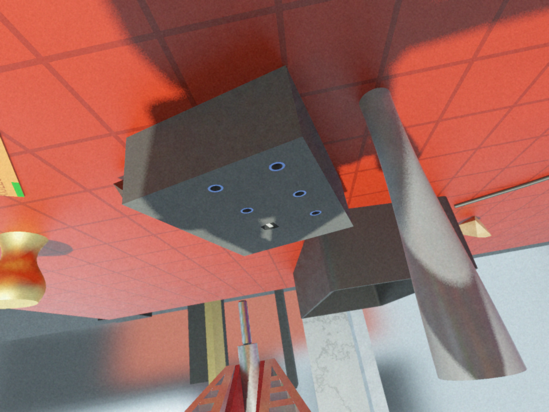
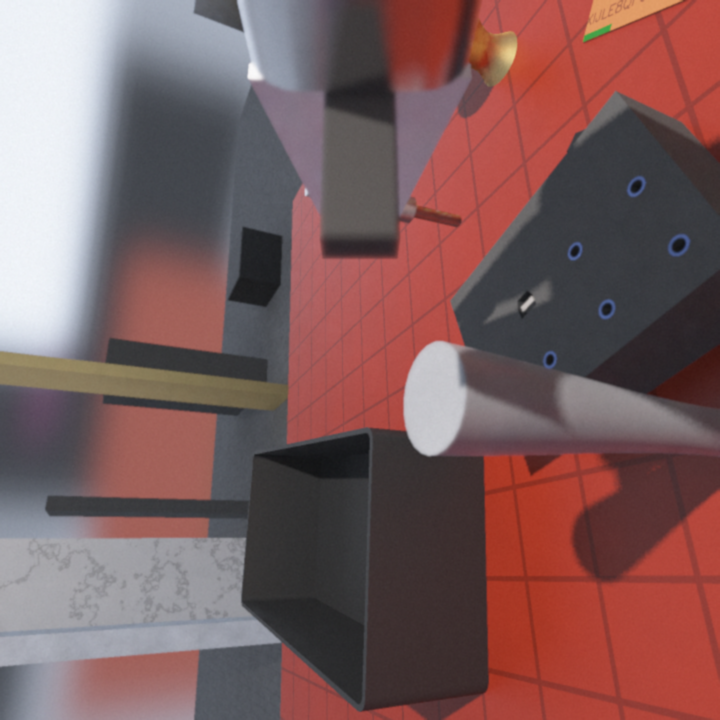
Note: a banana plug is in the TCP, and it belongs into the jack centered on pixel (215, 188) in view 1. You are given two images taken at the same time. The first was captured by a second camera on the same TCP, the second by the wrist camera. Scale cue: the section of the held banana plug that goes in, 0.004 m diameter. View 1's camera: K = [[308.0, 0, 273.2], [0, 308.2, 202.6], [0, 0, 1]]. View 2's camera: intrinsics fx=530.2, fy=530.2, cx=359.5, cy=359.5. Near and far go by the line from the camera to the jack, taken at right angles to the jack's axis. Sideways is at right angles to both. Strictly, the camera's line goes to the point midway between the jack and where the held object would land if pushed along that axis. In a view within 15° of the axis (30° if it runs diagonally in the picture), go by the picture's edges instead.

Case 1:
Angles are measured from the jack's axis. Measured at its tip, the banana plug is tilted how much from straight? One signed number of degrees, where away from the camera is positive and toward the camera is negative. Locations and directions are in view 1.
-4°
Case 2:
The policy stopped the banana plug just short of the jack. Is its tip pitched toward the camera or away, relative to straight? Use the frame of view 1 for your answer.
Its tip is pitched toward the camera.
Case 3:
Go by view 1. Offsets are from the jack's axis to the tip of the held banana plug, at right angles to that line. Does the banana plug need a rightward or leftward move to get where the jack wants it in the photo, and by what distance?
Leftward, 6.5 mm
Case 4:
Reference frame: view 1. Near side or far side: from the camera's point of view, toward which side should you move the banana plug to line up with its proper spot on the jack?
Near side
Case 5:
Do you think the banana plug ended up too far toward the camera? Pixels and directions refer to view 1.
No
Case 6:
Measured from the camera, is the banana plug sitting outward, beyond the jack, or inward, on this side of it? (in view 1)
Outward
